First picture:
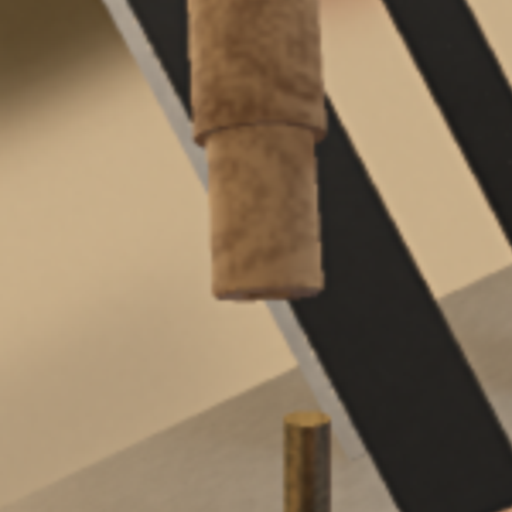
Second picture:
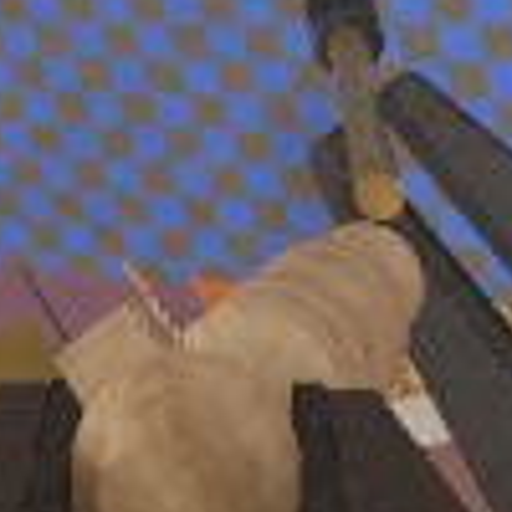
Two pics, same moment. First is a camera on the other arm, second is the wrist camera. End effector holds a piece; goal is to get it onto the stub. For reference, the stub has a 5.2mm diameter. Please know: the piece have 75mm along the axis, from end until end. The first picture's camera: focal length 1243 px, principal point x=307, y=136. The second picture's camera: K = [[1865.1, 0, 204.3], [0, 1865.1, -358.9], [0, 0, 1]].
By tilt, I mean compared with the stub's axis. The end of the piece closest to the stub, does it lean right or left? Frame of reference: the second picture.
It leans right.
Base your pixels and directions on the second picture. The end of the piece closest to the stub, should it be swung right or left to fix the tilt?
It should be swung left.
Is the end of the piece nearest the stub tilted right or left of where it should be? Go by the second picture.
right
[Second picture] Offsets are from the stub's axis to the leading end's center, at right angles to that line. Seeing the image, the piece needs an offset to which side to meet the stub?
The right
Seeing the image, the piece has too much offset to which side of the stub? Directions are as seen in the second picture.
The left
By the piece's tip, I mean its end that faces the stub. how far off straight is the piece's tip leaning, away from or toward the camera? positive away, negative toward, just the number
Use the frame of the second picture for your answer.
+15°
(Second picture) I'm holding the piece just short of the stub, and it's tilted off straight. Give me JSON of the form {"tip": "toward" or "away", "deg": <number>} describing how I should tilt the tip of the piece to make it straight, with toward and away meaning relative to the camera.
{"tip": "toward", "deg": 15}
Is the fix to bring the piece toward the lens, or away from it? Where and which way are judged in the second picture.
Toward the lens, 3.1 mm.
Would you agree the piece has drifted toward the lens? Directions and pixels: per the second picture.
No
